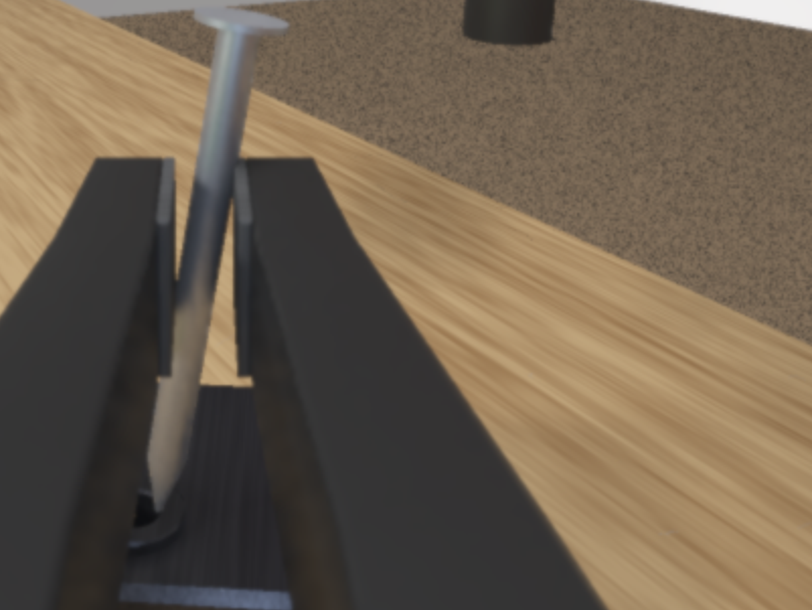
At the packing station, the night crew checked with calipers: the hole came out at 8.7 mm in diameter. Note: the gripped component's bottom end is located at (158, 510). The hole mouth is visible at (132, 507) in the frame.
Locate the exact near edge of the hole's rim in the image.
(132, 526)

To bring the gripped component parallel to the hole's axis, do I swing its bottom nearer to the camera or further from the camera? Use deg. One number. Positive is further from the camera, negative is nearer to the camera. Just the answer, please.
0

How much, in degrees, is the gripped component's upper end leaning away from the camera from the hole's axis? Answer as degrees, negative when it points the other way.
0

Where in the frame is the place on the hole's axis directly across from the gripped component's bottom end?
(132, 490)

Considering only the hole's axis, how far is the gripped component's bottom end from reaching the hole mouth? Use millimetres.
3.1 mm

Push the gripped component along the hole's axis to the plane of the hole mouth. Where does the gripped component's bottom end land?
(158, 527)

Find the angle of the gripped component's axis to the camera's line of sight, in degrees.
54

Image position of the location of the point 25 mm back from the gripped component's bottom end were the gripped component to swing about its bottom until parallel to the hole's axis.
(156, 360)

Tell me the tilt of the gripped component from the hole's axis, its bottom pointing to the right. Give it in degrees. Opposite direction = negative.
-9

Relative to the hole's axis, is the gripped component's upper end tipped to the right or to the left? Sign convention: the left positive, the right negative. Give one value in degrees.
-9

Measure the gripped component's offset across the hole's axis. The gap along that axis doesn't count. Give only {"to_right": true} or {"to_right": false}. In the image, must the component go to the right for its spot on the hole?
{"to_right": false}

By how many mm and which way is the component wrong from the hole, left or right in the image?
3.9 mm right

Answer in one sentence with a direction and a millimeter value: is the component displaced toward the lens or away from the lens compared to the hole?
It is displaced 5.0 mm toward the lens.

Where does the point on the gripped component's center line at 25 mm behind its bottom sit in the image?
(183, 361)

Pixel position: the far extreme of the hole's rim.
(132, 490)
